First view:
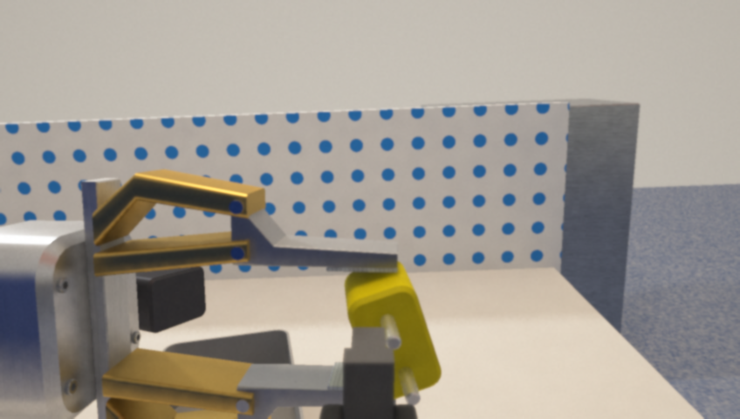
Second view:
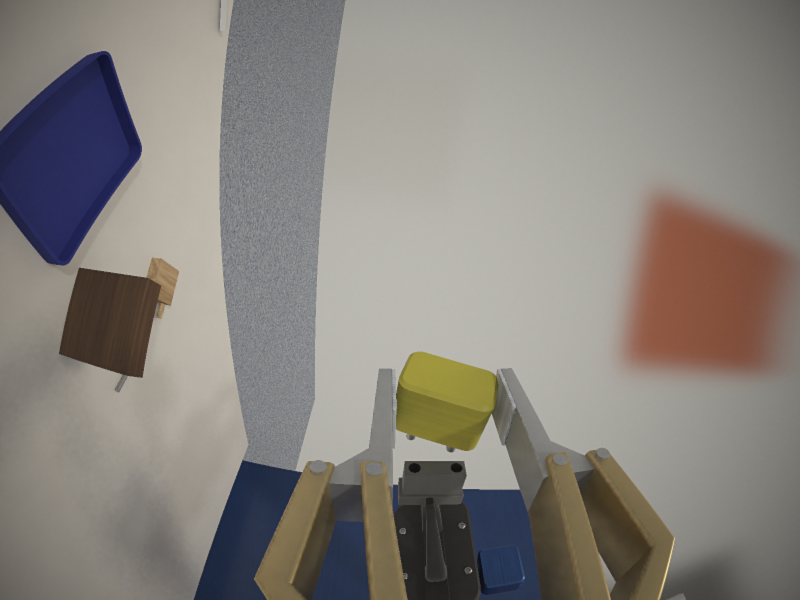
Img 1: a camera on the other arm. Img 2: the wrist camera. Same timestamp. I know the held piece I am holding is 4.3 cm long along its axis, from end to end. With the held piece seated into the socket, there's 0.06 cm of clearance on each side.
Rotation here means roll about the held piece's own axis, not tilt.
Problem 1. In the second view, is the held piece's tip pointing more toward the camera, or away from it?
Away
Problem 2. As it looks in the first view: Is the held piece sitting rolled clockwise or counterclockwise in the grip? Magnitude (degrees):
18.7° counterclockwise
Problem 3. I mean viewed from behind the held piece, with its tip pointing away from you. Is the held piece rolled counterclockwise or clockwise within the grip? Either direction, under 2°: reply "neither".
Clockwise
